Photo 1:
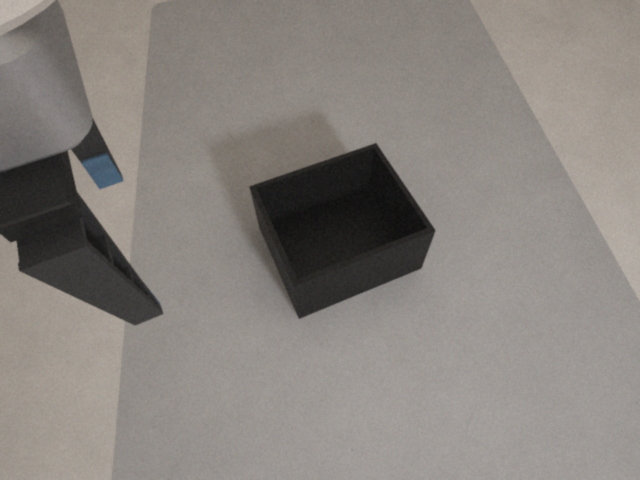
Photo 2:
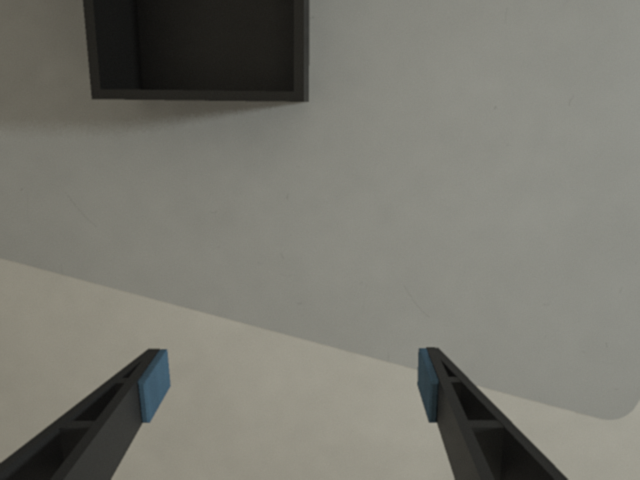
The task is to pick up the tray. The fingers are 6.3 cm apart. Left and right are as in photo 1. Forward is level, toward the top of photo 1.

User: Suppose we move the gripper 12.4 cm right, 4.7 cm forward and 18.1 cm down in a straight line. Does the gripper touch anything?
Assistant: Yes.
